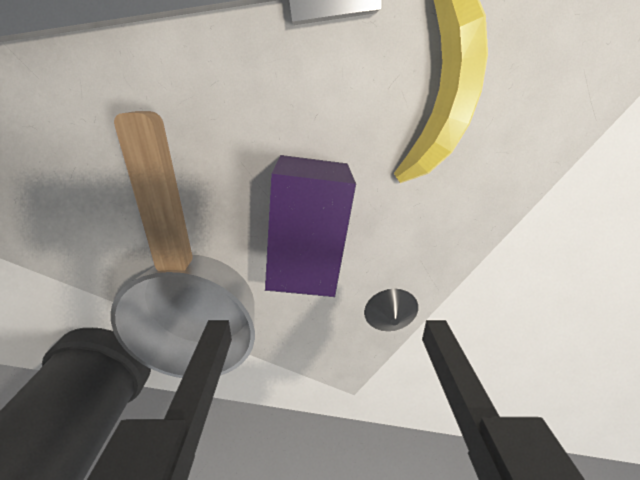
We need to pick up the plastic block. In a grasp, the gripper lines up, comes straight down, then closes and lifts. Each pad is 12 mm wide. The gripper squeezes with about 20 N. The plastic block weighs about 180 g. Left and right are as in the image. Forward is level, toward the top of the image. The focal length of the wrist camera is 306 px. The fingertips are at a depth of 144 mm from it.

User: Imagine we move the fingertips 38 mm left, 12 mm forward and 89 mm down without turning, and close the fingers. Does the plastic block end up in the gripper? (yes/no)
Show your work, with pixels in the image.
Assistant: Open fingertips: (205, 225) and (332, 226)
Their height above the table: 23 mm
Way in: a finger hits the plastic block at (338, 238).
Answer: no
